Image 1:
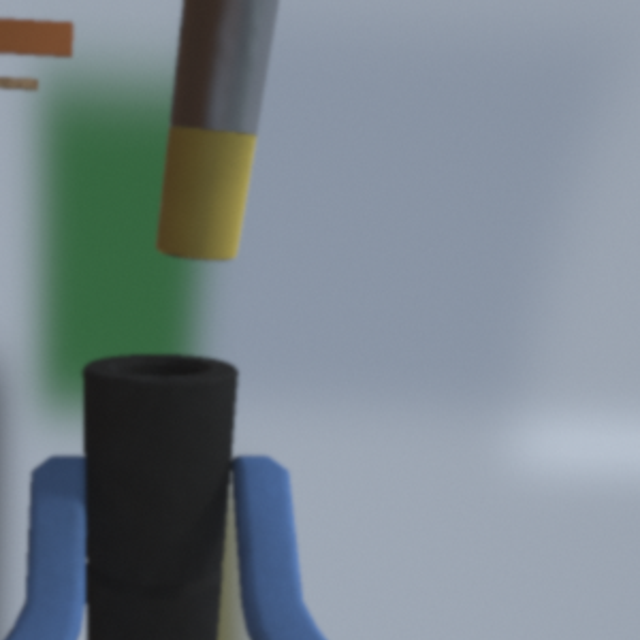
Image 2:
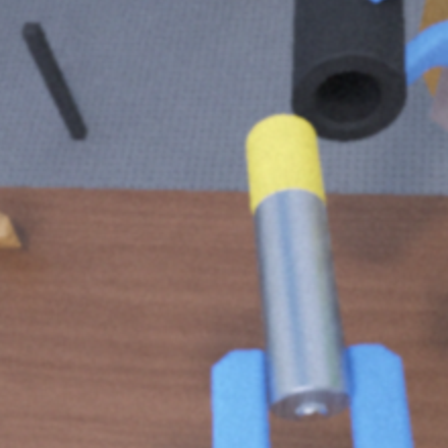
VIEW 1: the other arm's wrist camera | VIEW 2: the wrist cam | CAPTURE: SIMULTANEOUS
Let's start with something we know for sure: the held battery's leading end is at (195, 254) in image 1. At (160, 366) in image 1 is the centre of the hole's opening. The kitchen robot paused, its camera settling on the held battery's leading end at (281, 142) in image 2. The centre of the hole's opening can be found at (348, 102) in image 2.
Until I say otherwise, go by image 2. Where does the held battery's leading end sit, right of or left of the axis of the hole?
Left
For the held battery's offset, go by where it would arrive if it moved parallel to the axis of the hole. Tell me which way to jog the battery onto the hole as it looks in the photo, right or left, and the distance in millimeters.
Right, 10.4 millimeters
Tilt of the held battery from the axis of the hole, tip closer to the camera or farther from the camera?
Farther
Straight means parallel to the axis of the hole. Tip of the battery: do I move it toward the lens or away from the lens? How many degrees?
Toward the lens, 4.5°
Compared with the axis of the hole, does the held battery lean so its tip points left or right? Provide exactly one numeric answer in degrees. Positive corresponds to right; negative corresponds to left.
-6.9
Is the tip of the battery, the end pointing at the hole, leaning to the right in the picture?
No
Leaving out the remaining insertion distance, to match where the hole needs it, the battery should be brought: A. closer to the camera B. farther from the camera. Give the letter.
B
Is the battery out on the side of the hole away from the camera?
No
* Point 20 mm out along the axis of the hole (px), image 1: (165, 182)
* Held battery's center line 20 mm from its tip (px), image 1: (221, 69)
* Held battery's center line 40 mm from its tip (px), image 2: (307, 378)
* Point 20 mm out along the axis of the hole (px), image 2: (348, 205)
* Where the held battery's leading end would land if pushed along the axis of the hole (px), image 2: (283, 78)
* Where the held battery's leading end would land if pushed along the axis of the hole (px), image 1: (190, 352)
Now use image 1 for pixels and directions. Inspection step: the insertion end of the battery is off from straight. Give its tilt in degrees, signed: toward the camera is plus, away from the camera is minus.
-6.3°
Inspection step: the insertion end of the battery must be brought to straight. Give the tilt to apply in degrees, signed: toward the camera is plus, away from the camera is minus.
6.3°
